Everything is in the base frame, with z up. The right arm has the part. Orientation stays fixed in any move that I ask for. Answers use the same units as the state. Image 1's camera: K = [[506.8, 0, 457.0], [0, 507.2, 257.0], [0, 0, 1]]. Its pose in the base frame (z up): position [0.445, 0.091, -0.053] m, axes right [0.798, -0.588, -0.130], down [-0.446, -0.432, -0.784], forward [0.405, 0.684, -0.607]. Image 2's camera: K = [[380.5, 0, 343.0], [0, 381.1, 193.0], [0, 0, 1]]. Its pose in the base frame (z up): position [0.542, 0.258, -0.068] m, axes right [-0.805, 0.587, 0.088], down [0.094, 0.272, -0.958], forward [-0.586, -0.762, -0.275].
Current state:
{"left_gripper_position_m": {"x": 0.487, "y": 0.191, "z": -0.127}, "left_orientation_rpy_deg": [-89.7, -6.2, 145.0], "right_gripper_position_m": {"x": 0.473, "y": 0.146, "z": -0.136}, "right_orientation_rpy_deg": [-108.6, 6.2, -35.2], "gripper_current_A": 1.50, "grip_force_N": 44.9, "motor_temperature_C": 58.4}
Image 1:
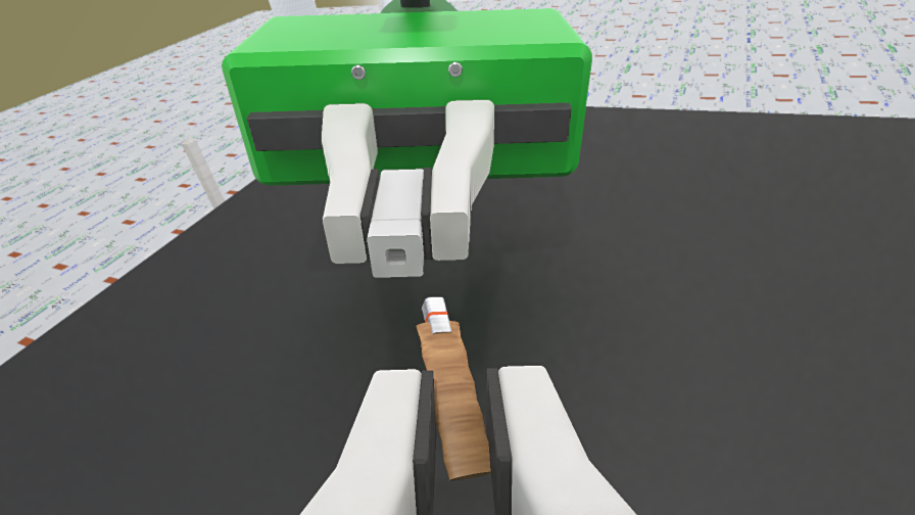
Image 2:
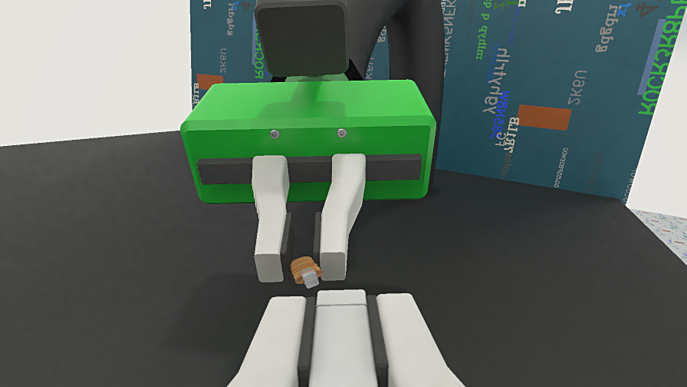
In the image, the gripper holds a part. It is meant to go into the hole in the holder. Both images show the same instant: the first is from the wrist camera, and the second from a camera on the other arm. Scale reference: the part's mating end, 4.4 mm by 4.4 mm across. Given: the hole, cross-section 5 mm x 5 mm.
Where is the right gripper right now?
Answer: {"x": 0.473, "y": 0.146, "z": -0.136}
